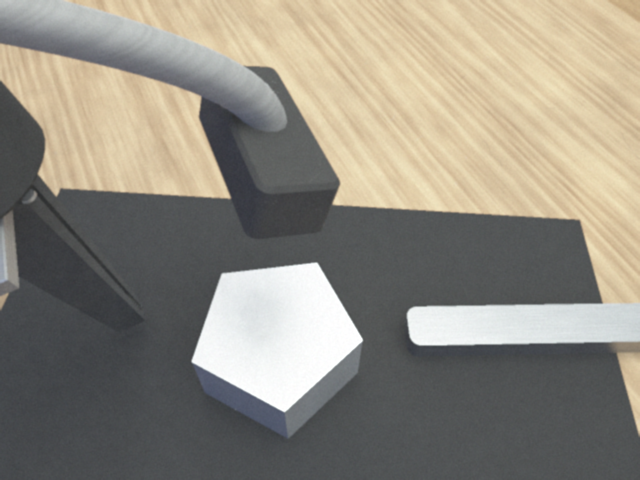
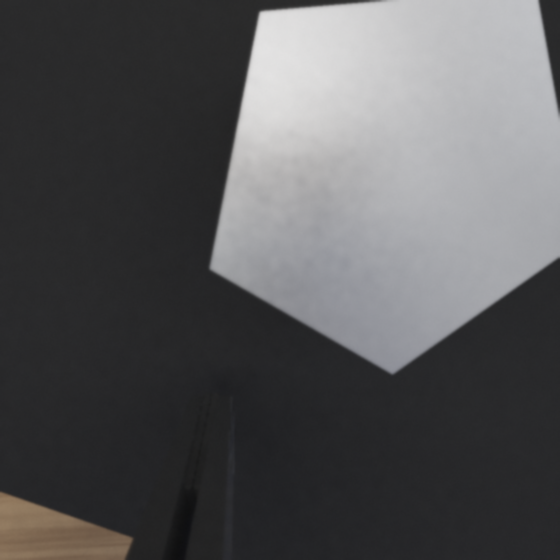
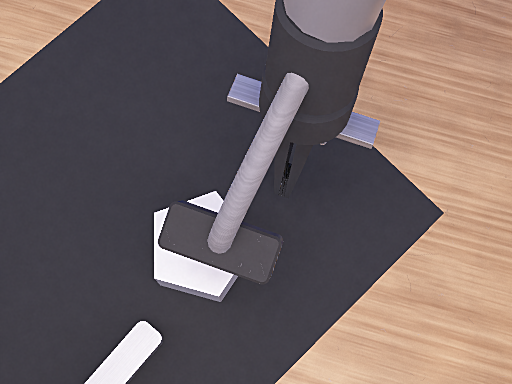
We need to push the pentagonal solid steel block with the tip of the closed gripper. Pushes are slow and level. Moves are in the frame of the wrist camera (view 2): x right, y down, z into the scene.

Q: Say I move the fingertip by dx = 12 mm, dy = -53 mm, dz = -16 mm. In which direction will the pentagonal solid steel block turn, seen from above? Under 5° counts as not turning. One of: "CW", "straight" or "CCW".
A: CW

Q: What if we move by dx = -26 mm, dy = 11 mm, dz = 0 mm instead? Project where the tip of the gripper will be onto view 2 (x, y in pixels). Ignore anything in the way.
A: [124, 445]

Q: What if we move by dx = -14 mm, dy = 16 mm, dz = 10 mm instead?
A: [176, 447]

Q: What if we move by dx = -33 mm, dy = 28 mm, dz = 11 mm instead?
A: [117, 483]

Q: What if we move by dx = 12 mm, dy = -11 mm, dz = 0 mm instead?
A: [255, 371]

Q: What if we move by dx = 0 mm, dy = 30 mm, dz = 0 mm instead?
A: [214, 510]
